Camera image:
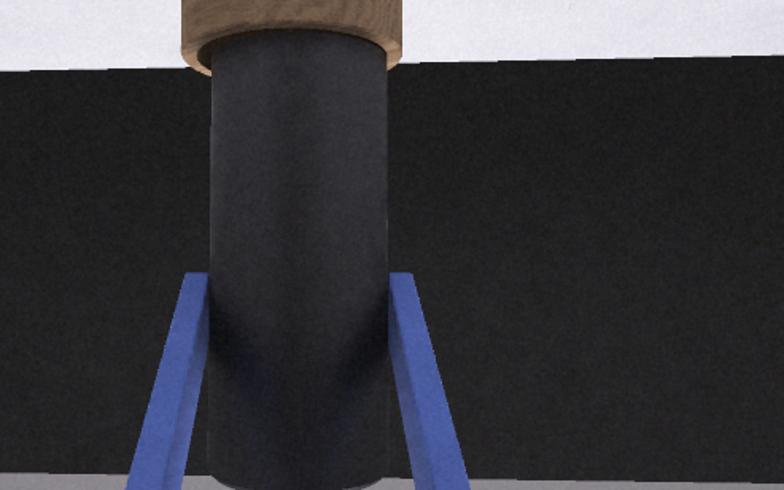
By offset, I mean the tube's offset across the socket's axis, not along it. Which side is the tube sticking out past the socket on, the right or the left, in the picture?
right
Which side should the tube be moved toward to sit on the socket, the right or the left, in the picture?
left
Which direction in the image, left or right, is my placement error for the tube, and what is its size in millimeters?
Right, 1.6 mm
